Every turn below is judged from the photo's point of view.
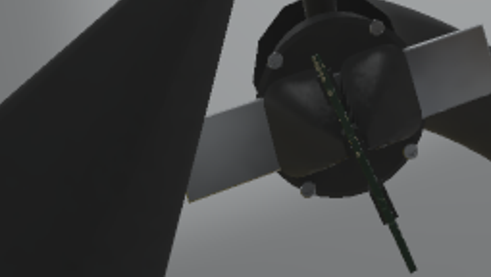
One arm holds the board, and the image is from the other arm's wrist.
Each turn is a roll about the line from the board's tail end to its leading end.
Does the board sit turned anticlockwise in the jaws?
Yes
